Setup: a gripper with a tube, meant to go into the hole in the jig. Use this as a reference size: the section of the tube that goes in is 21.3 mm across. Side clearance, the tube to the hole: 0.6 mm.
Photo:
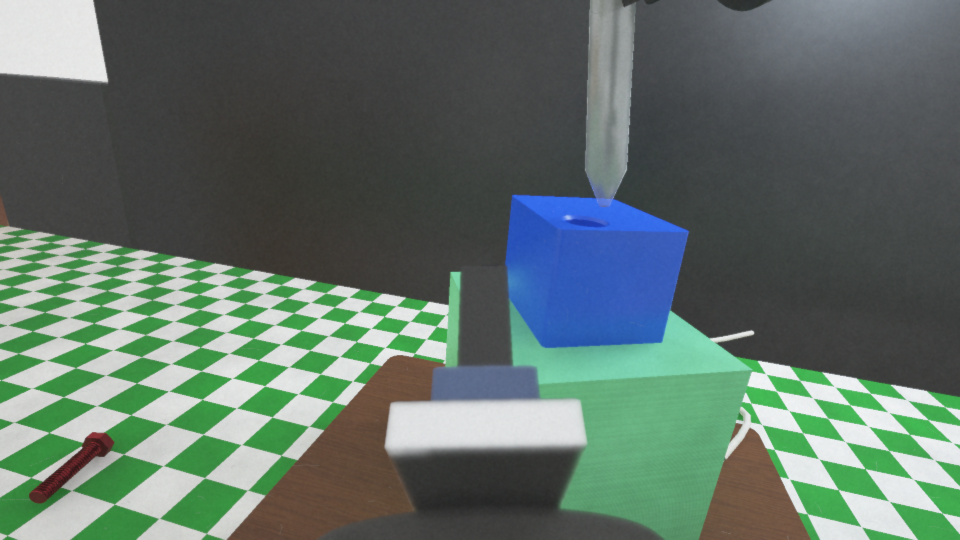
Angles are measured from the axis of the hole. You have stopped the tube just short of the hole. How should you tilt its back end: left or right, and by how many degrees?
Right, 7.0°
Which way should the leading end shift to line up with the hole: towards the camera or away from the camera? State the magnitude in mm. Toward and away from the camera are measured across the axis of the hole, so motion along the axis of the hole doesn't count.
Unclear from this view: somewhere between 8.0 mm towards and 3.0 mm away. I'd look again from closer, or from another side.
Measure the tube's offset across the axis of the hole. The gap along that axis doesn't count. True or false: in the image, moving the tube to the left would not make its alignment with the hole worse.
True
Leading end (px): (604, 206)
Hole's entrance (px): (585, 221)
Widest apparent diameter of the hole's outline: 42 px
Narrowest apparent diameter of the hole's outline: 9 px
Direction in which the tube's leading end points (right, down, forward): [0.03, 0.96, 0.29]
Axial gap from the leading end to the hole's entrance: 8.5 mm
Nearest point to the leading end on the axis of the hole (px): (587, 205)
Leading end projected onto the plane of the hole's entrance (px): (601, 221)
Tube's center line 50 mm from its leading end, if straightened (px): (620, 107)
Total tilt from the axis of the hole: 7.1°
